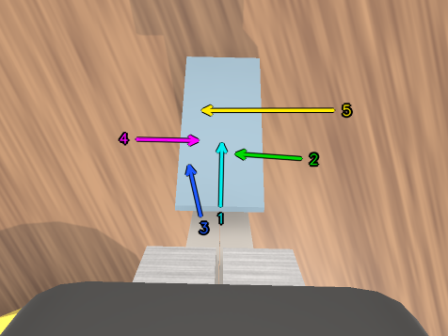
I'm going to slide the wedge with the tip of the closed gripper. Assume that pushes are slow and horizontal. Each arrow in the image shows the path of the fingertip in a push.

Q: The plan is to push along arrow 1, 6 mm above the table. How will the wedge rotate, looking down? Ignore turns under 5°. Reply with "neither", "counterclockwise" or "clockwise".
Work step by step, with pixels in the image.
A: The push goes from [220, 206] to [221, 144].
In the image, it goes mostly up.
The center of mass is at [221, 139].
The push's line passes through the center of mass.
Pushing up, through the center of mass, slides it with almost no turn.
Answer: neither
